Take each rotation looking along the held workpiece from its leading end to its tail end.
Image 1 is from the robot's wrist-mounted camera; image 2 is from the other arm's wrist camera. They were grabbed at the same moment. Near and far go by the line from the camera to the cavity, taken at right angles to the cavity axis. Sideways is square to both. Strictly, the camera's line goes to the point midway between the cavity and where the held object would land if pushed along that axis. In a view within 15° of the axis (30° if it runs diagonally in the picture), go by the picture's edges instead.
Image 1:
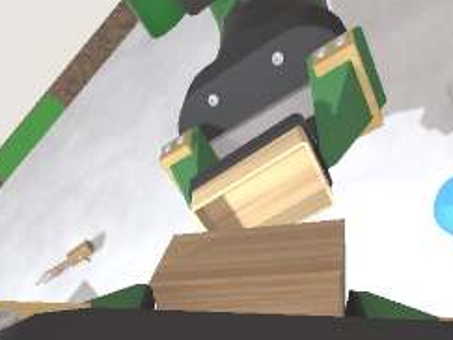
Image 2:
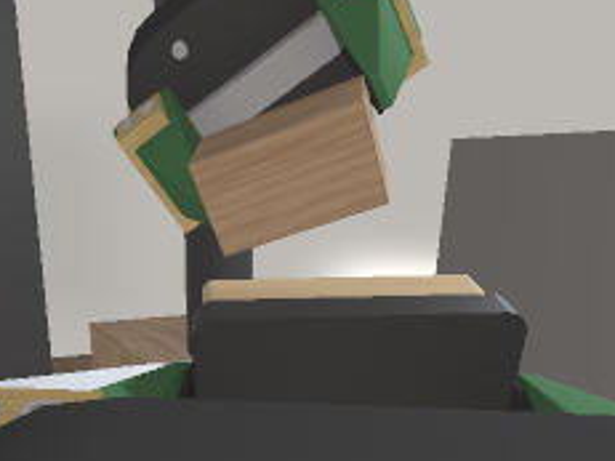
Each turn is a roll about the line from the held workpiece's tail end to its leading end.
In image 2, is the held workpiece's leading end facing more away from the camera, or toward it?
Toward
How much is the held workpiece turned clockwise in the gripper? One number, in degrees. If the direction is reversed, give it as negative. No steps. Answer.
12
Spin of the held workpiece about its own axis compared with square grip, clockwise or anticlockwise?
Clockwise
